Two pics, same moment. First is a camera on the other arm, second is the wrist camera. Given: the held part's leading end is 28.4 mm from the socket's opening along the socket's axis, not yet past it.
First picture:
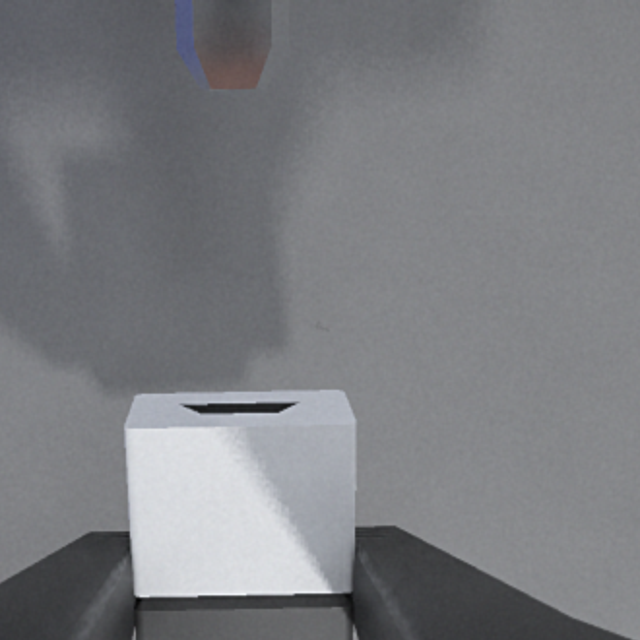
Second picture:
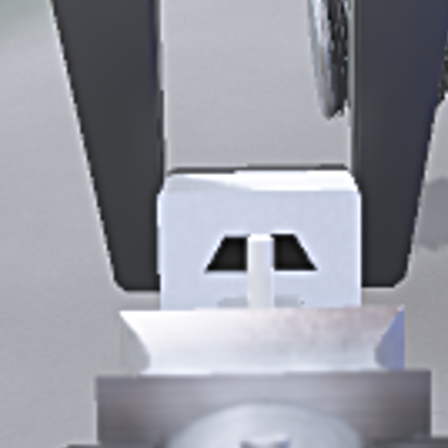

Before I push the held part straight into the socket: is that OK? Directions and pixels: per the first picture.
Yes. It's lined up and straight, so slide it straight in.
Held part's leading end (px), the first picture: x=233, y=89
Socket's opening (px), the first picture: x=240, y=408
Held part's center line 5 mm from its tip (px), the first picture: x=232, y=26
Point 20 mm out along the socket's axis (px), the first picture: x=235, y=189
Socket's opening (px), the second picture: x=260, y=253
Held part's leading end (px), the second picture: x=261, y=304
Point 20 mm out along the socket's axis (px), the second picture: x=260, y=287
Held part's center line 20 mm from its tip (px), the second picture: x=262, y=352
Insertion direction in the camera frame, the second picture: [0.00, -0.21, 0.98]
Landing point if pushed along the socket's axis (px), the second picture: x=260, y=253
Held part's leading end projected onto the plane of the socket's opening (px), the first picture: x=240, y=408
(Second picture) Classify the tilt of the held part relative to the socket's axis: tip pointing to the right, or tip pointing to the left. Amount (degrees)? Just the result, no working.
0 degrees
